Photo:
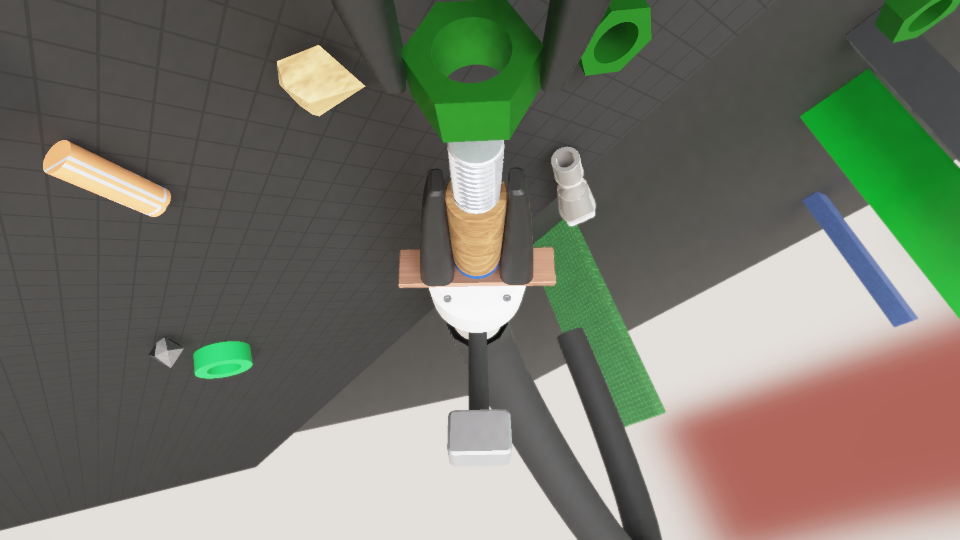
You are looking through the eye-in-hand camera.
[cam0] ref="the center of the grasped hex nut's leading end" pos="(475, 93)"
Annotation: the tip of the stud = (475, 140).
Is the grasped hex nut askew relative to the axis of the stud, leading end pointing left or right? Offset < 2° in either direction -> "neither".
right
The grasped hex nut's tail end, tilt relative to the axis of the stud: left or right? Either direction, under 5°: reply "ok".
ok
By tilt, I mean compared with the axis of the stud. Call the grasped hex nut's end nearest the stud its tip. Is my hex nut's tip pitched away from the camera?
Yes.
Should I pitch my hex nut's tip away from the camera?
No.
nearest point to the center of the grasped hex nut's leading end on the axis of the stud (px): (475, 93)
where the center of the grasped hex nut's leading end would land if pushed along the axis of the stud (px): (475, 141)
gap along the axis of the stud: 23 mm
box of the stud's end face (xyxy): [449, 118, 502, 163]
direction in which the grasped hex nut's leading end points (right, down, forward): [0.05, 0.30, 0.95]
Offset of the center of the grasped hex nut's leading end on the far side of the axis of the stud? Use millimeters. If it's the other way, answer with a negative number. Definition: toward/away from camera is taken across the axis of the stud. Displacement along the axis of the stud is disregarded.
0
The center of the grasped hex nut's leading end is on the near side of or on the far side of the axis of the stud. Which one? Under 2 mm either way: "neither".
neither
